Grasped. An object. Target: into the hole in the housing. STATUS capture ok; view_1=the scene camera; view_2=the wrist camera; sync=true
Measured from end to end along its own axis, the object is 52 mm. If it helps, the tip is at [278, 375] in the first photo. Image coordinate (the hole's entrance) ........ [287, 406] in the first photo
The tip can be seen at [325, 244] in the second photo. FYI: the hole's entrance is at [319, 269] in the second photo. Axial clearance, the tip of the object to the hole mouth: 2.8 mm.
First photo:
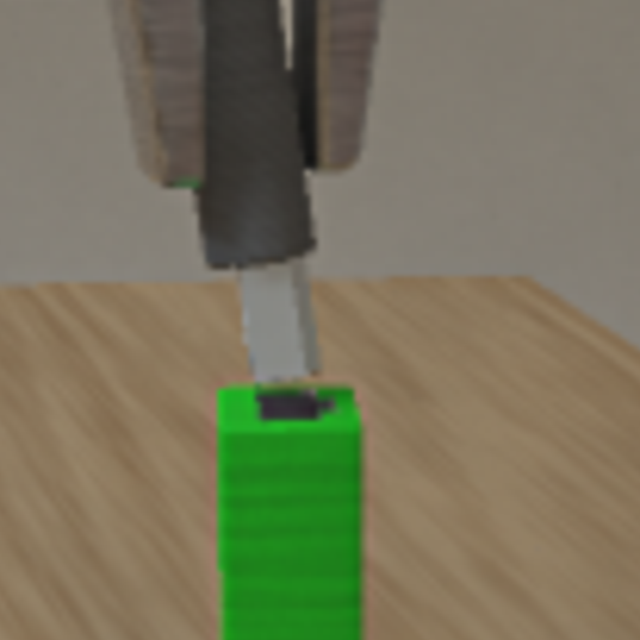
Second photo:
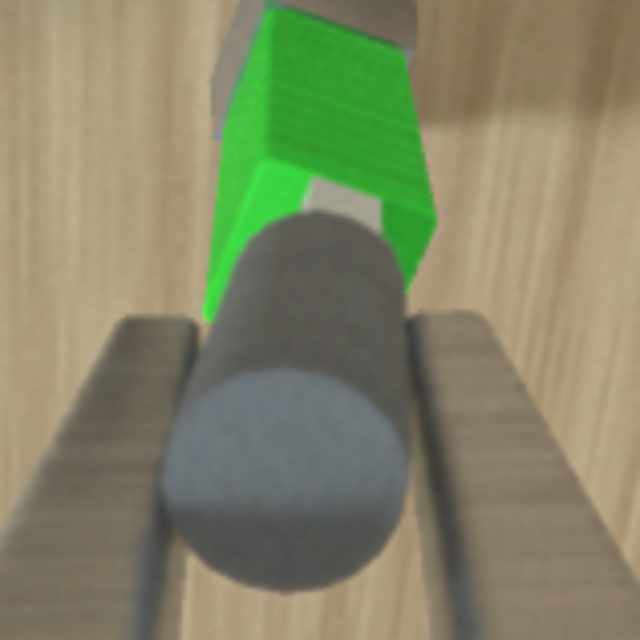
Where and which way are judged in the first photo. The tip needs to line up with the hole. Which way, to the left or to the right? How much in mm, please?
right, 1 mm

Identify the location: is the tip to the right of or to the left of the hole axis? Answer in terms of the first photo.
left

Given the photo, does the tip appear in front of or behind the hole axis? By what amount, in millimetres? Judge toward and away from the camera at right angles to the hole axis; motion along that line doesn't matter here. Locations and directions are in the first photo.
behind, 4 mm

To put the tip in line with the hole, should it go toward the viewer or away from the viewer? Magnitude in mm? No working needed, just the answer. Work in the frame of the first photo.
toward, 4 mm
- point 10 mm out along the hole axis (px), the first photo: [287, 329]
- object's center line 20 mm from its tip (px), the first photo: [255, 220]
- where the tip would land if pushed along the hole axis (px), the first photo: [278, 397]
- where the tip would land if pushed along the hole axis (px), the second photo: [325, 231]

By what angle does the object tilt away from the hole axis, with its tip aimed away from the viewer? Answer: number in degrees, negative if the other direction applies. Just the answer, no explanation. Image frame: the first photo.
-9

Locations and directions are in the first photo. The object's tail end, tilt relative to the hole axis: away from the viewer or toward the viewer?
away
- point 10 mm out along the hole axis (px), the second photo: [321, 322]
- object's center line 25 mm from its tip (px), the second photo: [311, 332]

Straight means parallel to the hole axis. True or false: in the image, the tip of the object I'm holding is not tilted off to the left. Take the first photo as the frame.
True

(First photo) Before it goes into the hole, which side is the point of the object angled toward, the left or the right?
It's angled toward the right.

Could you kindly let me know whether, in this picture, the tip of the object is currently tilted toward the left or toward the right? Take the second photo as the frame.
The tip is tilted toward the right.

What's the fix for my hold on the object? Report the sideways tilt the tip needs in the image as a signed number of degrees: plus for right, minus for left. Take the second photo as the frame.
-3°
